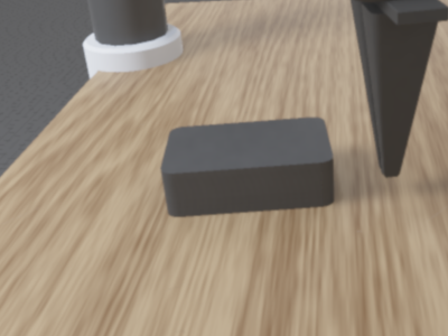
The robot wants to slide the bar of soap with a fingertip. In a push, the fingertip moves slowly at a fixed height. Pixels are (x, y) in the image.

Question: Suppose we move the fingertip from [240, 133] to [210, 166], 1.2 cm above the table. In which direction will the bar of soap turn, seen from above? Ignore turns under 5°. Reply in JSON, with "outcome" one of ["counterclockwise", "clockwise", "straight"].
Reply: {"outcome": "counterclockwise"}
